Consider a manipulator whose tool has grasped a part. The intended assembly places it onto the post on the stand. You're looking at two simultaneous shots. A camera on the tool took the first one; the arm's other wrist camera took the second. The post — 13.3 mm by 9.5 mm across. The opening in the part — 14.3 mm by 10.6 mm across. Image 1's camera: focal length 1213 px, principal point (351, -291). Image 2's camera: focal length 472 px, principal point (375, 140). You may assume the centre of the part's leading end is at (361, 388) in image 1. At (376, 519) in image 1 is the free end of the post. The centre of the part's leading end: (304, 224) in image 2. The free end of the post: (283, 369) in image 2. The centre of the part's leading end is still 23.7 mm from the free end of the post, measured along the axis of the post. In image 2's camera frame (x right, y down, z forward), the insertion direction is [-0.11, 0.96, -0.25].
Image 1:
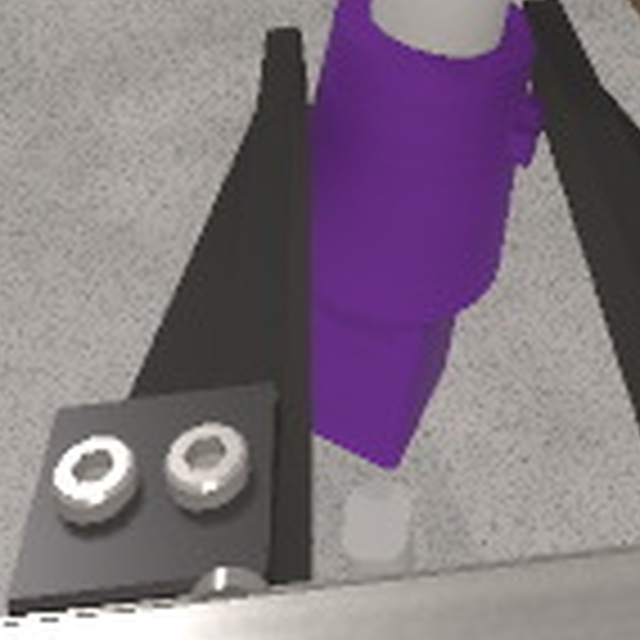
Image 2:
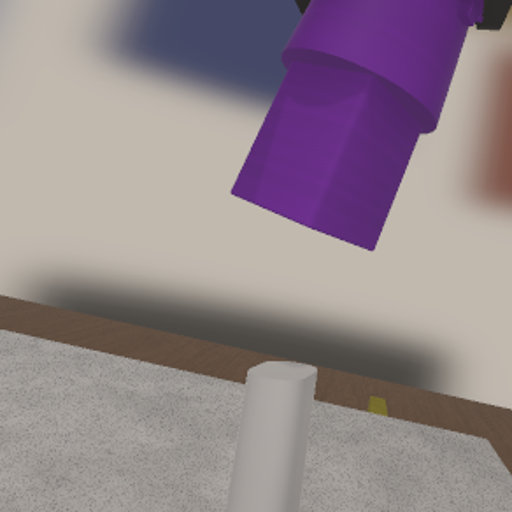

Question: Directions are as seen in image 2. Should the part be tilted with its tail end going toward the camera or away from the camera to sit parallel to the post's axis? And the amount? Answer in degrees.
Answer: away, 5 deg
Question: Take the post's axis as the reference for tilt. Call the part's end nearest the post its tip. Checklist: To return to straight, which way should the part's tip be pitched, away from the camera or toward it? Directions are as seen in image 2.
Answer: The tip should be pitched 5° toward the camera.
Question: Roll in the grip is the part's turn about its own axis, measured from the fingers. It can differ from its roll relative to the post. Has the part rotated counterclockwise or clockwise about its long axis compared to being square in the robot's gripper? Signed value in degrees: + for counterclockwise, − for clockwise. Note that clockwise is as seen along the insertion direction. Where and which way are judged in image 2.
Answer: -25
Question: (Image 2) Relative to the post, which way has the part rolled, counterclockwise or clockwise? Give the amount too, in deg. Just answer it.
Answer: clockwise, 18 deg
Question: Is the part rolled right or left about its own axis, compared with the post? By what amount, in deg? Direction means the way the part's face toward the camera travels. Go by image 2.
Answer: left, 18 deg
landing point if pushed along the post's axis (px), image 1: (379, 529)
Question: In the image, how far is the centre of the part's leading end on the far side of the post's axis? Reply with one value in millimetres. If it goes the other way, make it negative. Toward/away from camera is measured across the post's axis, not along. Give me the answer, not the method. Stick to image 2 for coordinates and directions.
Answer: -1.6
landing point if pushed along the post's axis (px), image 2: (283, 372)
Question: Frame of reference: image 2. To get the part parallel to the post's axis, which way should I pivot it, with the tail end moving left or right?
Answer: left
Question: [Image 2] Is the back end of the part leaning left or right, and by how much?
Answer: Right, 15°
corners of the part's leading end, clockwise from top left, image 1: (333, 314), (447, 366), (393, 476), (268, 413)
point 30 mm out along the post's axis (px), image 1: (353, 341)
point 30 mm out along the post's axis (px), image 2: (309, 189)
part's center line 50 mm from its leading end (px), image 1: (426, 68)
